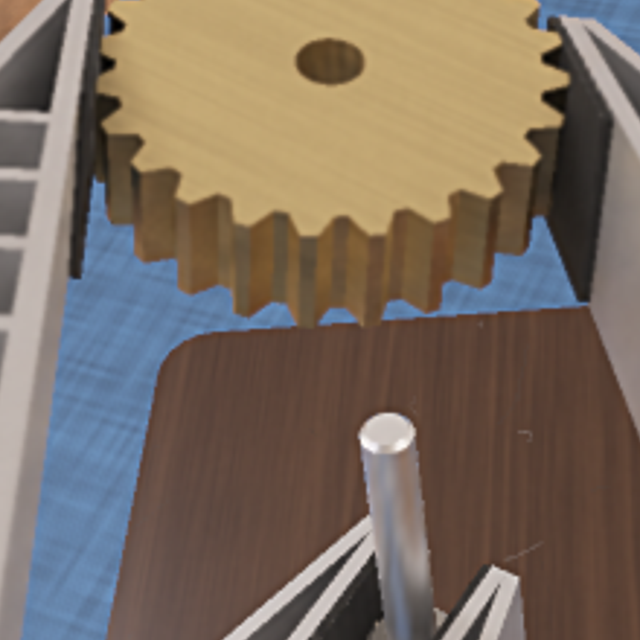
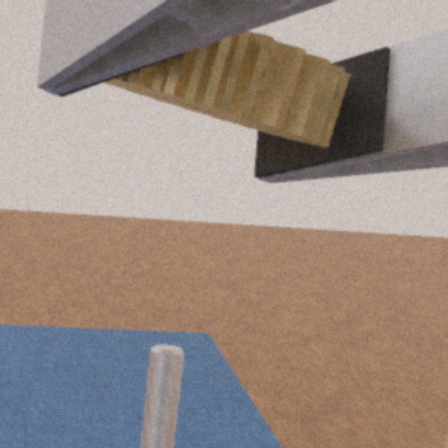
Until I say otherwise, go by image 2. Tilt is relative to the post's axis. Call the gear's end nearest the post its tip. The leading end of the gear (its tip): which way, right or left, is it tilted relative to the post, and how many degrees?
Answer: Left, 10°
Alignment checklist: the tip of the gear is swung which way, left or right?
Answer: left
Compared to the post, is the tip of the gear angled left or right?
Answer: Left.
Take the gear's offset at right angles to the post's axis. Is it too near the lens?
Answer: Yes
